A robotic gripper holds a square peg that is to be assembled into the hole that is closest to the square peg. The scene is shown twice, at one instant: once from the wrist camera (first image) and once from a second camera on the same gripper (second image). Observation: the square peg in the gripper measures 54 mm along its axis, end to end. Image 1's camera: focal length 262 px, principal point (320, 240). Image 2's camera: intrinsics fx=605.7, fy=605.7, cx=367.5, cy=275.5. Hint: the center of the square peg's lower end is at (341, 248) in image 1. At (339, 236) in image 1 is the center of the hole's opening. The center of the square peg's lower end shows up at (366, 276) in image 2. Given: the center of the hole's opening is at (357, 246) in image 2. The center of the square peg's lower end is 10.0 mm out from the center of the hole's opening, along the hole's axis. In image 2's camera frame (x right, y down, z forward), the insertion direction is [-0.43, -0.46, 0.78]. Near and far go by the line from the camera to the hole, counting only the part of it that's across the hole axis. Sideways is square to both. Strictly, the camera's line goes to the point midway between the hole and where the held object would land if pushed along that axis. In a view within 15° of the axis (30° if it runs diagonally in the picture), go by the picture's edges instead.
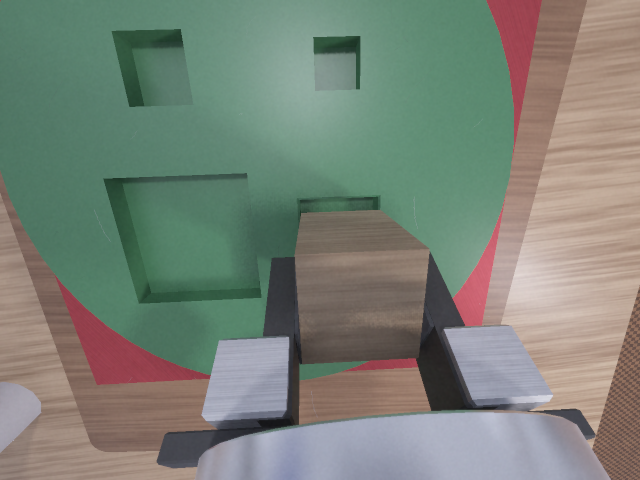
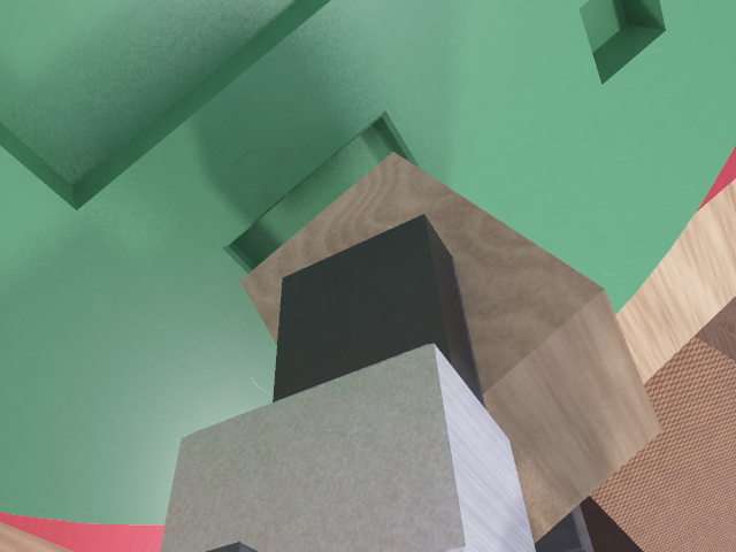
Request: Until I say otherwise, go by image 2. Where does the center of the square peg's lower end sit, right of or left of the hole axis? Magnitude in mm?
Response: left, 3 mm
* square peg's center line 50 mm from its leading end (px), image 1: (359, 303)
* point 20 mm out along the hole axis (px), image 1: (344, 249)
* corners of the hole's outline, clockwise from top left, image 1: (299, 200), (378, 196), (376, 269), (303, 273)
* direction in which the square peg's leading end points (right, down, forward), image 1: [-0.03, -0.31, 0.95]
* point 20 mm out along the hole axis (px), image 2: (400, 290)
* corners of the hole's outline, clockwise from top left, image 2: (229, 247), (384, 117), (462, 246), (335, 354)
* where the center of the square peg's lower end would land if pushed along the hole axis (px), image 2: (346, 255)
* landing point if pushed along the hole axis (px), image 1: (339, 242)
